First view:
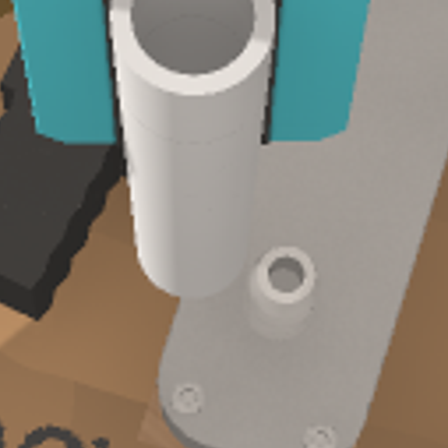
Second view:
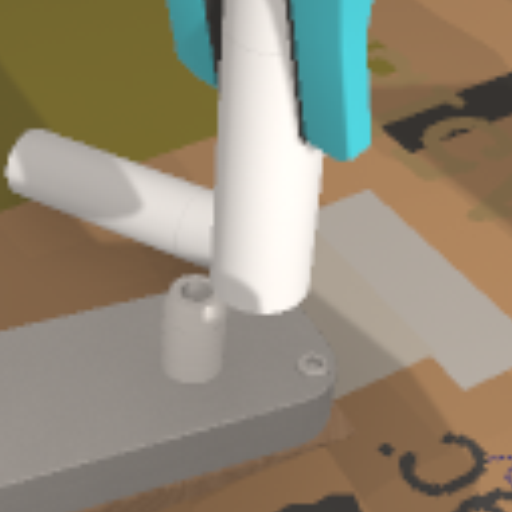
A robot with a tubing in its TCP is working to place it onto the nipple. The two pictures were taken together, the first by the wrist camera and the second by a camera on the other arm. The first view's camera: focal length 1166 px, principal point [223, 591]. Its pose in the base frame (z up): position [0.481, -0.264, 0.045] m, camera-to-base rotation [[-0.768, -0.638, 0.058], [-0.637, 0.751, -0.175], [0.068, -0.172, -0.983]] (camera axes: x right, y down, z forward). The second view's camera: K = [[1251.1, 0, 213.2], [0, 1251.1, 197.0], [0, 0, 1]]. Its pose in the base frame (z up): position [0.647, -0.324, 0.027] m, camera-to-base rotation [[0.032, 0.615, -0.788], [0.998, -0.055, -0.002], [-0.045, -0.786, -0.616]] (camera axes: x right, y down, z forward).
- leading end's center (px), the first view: [192, 245]
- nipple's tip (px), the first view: [286, 274]
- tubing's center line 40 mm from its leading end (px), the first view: [192, 69]
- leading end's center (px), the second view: [259, 282]
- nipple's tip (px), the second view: [196, 291]
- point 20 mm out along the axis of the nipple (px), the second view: [205, 179]
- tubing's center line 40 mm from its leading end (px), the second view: [279, 25]
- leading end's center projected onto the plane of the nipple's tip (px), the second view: [253, 336]
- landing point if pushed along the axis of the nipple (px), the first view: [192, 271]
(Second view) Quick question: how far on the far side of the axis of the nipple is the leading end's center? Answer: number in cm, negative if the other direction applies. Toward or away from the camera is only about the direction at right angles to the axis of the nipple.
-0.88
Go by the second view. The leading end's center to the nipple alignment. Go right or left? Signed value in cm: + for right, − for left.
-0.88
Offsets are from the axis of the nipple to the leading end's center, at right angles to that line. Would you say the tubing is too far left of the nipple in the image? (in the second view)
No
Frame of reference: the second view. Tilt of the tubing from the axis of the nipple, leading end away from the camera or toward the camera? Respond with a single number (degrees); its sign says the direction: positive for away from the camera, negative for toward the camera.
1.9
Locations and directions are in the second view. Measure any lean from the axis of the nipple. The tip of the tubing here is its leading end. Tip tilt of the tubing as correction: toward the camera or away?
As correction, the tip should be tilted 1.9° toward the camera.
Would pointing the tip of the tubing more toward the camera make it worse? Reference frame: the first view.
Yes
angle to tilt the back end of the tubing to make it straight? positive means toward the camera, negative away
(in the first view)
+2.5°
